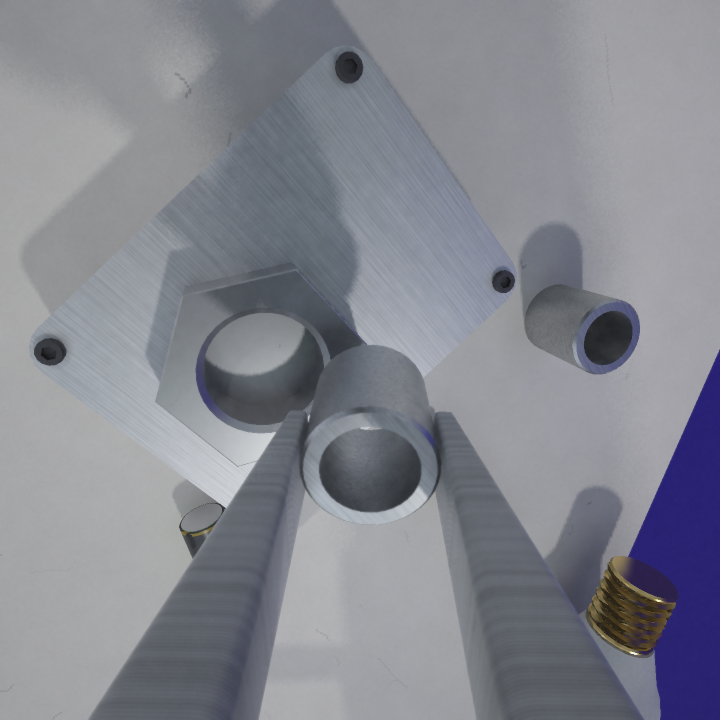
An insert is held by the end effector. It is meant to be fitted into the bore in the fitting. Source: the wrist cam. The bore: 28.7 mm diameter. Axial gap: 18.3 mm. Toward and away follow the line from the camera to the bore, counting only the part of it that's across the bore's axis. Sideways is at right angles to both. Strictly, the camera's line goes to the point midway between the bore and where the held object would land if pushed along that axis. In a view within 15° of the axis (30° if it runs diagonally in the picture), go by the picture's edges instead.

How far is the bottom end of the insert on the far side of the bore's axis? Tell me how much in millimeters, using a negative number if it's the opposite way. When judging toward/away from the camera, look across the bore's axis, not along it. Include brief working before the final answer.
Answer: Leading end at (371, 395), bore at (265, 372)
Gap along the axis ≈ 18.3 mm
Pushed straight in, it lands at (351, 368)
Its miss has a component of 31.4 px farther from the camera
Scale that way ≈ 3.82 px/mm
Offset = 31.4 / 3.82 = 8.2 mm
So: 8.2
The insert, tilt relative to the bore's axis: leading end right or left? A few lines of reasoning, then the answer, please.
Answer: Leading end at (371, 395)
20 mm back along its center line: (370, 447)
If it were straight, that would be at (400, 437)
The difference has a component of 31.1 px left
At about 5.57 px/mm, that's 31.1 / 5.57 = 5.6 mm
Its back end leans asin(5.6 / 20) = 16° that way, so its leading end points right
So: right
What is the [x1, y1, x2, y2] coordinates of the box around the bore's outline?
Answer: [203, 314, 324, 427]
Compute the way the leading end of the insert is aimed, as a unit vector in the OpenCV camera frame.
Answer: [0.02, -0.39, 0.92]
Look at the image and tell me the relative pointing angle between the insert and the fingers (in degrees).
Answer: 0
